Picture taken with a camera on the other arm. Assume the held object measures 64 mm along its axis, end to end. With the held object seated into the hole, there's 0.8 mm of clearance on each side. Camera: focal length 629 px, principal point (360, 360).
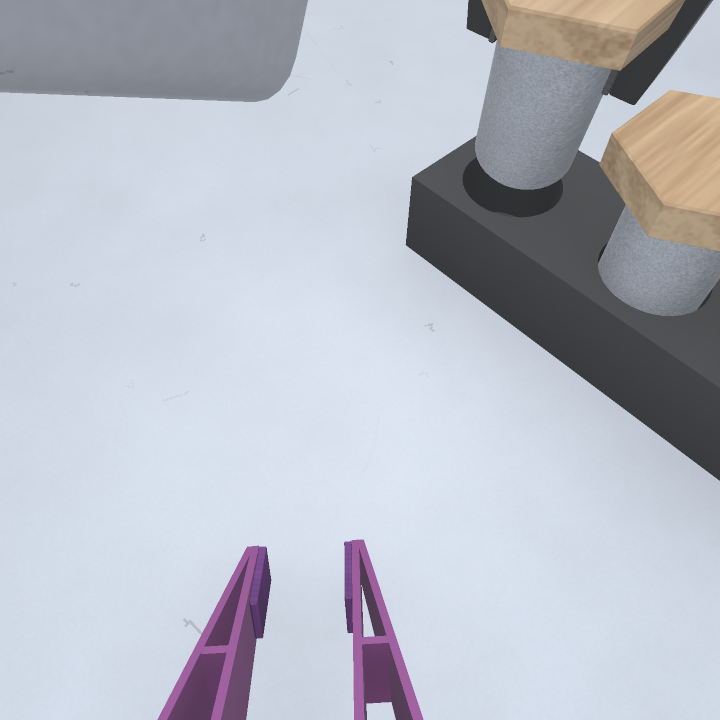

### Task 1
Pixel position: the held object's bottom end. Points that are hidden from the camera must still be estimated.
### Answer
(522, 152)

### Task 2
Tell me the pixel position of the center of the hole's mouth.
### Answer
(512, 182)

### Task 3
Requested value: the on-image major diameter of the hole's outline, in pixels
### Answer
101 px

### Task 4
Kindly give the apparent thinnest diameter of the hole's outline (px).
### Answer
65 px

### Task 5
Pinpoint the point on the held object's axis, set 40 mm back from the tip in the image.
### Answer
(559, 40)

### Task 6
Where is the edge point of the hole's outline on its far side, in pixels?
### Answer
(520, 151)

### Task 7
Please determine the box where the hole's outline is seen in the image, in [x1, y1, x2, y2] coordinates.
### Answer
[462, 150, 563, 217]

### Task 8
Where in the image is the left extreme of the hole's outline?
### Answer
(463, 172)

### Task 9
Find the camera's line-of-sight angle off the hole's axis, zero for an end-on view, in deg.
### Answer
51 deg

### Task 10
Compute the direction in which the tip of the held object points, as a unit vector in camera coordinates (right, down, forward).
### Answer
[0.03, 0.33, 0.94]

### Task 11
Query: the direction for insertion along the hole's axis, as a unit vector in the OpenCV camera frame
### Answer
[-0.01, 0.56, 0.83]

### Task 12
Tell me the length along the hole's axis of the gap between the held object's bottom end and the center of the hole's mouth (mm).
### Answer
8.4 mm

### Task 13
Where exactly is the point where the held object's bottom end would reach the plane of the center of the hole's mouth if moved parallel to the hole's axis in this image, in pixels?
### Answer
(516, 175)

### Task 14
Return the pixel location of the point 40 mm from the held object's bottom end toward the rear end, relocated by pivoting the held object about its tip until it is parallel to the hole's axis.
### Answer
(560, 12)

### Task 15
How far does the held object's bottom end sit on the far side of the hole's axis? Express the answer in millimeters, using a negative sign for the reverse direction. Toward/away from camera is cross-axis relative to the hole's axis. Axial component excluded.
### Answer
3.3

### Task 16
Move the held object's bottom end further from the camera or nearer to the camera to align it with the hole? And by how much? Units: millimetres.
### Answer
nearer, 3.3 mm

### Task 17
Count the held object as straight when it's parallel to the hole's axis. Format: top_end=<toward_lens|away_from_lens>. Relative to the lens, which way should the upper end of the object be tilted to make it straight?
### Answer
top_end=away_from_lens

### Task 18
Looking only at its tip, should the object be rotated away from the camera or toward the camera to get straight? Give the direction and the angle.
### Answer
Toward the camera, 15°
